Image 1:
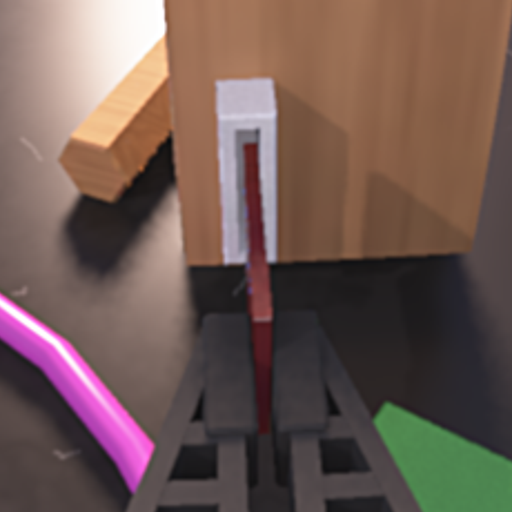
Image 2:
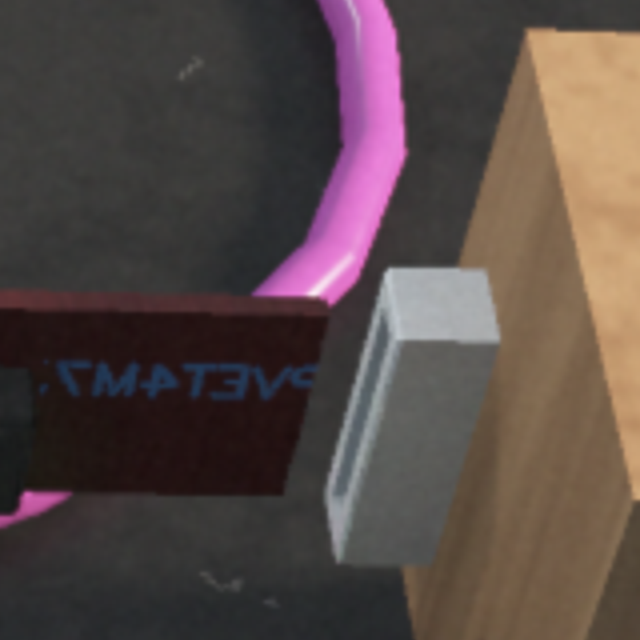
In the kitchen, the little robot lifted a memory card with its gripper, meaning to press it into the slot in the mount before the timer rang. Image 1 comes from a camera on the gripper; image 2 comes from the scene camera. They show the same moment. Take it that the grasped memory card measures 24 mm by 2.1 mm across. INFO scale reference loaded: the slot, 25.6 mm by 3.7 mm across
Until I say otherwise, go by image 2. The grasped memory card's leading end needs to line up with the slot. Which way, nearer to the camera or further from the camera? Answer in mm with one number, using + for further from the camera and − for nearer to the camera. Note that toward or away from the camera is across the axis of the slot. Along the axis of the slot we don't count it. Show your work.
Image 2: leading end at [306, 399], slot at [359, 419]
Image 1: leading end at [251, 205], slot at [248, 194]
Let g be the gap along the axis, d the offset away from image 2's camera, and s the offset downward in image 2
s ≈ -1.6 mm
In image 2 it looks 4.7 mm out along the axis: 0.97 g + 0.22 d = 4.7
In image 1 it looks 0.3 mm across the axis (right is positive): -0.68 d + 0.73 s = 0.3
Solving: g = 5.3 mm, d = -2.2 mm
Answer: 2.2

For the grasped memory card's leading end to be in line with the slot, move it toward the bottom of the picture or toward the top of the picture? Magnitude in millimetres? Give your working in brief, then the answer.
Leading end at [306, 399], slot at [359, 419]
Gap along the axis ≈ 5.3 mm
Pushed straight in, it lands at [365, 400]
Its miss has a component of 18.8 px toward the top of the picture
Scale that way ≈ 11.5 px/mm
Offset = 18.8 / 11.5 = 1.6 mm
Answer: 1.6 mm down
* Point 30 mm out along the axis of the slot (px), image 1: [258, 349]
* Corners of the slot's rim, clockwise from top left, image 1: [234, 129], [260, 128], [261, 253], [238, 254]
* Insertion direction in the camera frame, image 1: [0.00, -0.67, 0.75]
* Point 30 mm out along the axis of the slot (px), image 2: [19, 412]
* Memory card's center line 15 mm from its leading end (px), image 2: [135, 396]
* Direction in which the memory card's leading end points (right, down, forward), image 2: [0.99, 0.02, 0.13]
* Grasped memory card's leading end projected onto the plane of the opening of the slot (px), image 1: [249, 181]
